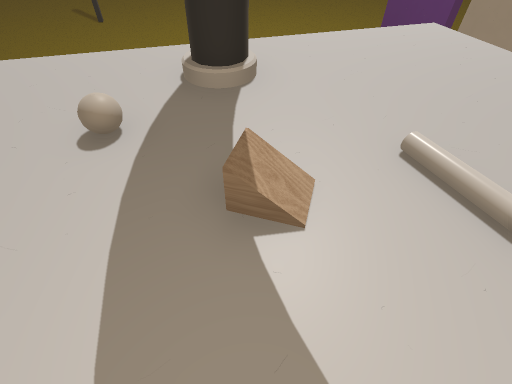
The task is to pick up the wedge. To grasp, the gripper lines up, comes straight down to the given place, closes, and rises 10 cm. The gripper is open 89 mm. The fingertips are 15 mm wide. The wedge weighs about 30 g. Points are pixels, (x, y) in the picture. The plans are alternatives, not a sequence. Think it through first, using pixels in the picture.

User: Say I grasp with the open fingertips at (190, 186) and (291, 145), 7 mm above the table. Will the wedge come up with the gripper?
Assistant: Way in: clear.
The fingers overlap it by 30 mm from their tips.
They meet a corner or a slope.
That's too steep for friction to hold.
Answer: No.

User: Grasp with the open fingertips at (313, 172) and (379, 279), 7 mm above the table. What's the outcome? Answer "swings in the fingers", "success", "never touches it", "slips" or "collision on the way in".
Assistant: Way in: a finger hits the wedge at (304, 171).
Answer: collision on the way in
